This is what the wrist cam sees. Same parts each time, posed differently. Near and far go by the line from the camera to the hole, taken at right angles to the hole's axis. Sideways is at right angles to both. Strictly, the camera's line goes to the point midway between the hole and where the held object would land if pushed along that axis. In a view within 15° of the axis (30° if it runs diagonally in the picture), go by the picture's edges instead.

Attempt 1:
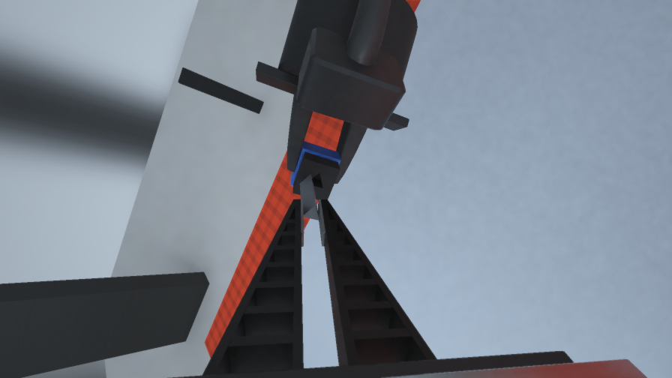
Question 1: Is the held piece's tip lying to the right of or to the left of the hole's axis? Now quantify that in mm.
4.7 mm left
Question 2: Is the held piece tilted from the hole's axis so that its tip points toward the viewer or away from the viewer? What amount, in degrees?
1 degree away
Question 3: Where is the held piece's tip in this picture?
[308, 181]

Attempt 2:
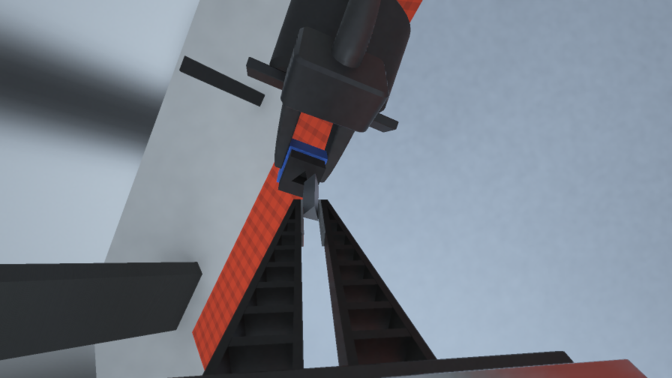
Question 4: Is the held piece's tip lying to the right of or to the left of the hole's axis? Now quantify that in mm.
6.5 mm right
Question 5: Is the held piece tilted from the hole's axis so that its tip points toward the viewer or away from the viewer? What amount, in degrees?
1 degree away
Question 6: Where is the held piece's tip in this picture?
[312, 180]

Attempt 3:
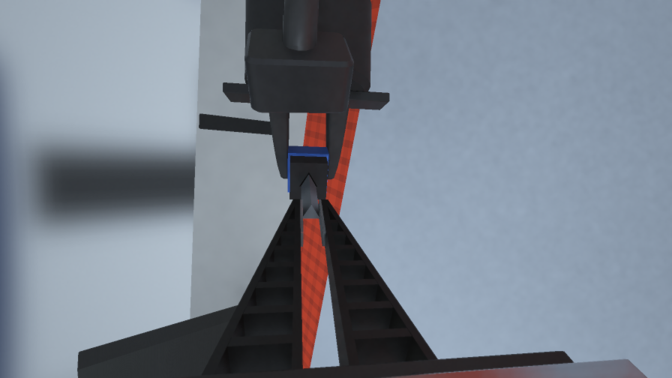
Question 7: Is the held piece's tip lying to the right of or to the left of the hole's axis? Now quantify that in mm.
0.0 mm
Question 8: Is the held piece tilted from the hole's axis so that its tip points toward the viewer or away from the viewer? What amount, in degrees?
0 degrees
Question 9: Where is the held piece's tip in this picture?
[308, 182]

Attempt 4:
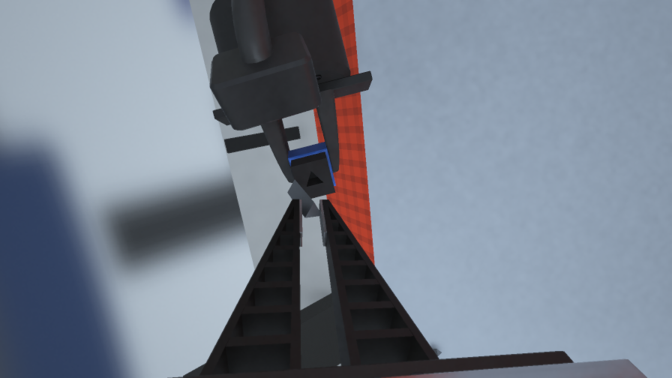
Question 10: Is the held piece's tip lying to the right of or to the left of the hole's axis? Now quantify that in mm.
11.3 mm left
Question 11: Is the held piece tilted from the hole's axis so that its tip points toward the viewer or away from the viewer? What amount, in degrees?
5 degrees away
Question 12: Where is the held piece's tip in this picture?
[294, 187]

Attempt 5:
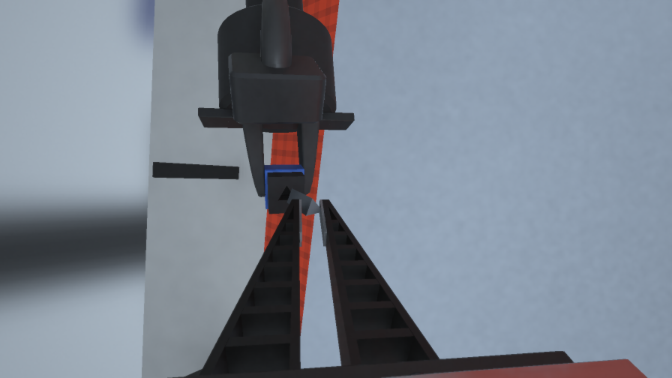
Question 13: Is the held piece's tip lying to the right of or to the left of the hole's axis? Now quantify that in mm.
3.3 mm right
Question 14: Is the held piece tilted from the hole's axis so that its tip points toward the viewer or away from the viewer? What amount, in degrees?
6 degrees away
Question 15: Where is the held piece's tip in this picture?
[293, 196]

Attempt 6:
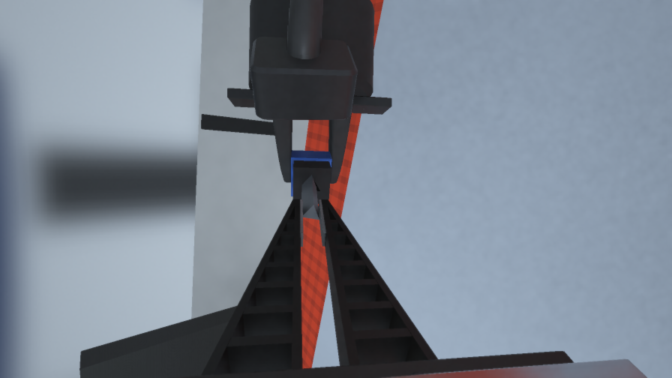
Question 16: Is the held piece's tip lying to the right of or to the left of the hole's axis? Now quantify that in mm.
0.7 mm left
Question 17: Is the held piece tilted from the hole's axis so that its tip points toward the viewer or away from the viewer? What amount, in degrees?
0 degrees
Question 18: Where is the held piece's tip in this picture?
[310, 182]

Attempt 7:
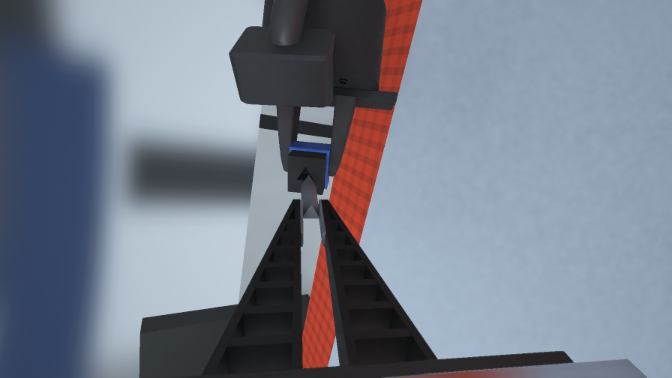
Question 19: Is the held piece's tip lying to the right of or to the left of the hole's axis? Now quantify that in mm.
3.1 mm right
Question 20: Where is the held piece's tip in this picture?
[308, 182]

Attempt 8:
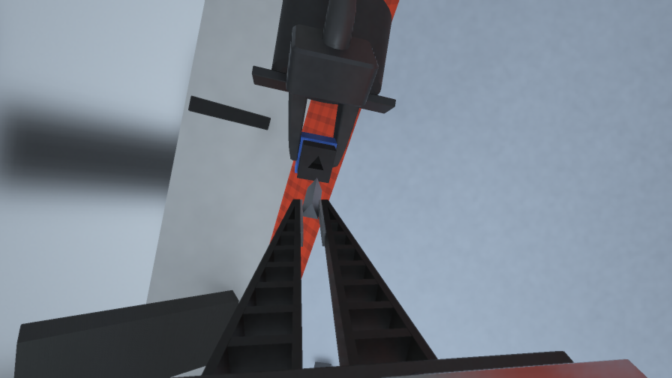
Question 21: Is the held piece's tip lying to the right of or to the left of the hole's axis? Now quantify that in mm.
2.5 mm left
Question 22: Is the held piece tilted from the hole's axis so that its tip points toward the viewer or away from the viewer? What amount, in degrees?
5 degrees away
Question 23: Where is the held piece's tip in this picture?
[315, 185]
